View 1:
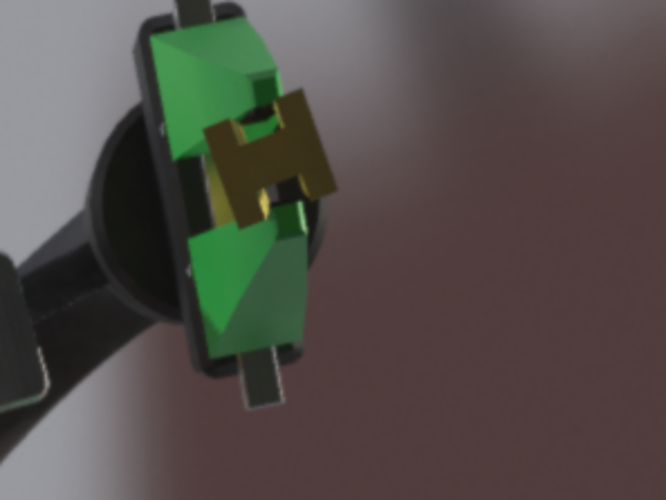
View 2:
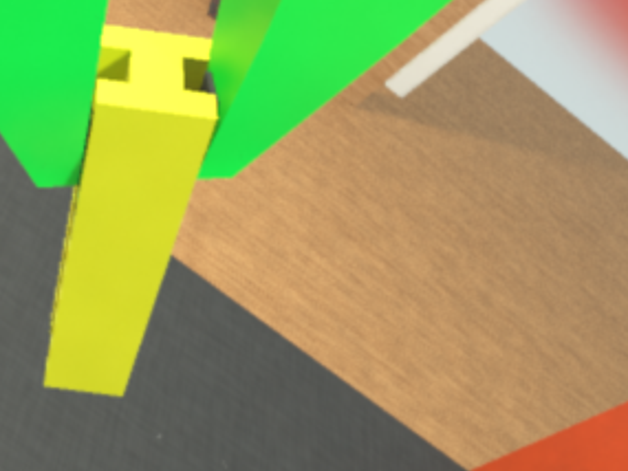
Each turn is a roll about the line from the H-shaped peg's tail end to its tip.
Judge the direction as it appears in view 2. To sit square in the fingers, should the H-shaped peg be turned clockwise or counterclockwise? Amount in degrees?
counterclockwise, 9.9°
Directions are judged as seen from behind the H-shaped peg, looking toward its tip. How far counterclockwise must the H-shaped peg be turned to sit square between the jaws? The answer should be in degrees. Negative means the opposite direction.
9.9
